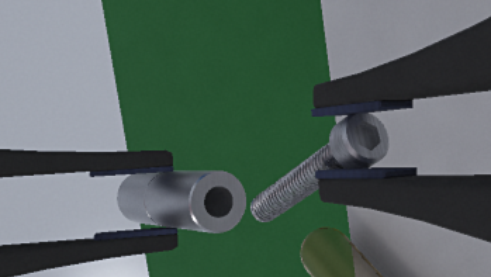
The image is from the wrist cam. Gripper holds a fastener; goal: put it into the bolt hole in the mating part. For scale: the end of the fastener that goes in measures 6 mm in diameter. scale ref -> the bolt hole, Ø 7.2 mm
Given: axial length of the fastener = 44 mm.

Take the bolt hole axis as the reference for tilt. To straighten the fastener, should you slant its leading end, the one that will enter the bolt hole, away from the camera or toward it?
toward
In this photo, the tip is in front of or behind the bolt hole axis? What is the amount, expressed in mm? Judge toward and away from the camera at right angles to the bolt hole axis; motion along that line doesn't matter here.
0.9 mm behind
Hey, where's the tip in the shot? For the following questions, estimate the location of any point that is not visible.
(262, 209)
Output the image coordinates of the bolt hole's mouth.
(218, 201)
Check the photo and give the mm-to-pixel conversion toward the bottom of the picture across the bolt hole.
4.4
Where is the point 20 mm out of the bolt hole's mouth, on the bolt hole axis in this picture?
(260, 204)
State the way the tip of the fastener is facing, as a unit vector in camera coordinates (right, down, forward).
[-0.49, 0.35, 0.80]
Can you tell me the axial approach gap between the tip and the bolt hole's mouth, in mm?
19.7
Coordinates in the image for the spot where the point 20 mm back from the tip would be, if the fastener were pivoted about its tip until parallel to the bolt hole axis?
(313, 212)
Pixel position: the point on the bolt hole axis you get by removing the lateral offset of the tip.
(259, 204)
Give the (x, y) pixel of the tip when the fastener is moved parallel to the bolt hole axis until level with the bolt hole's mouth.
(222, 206)
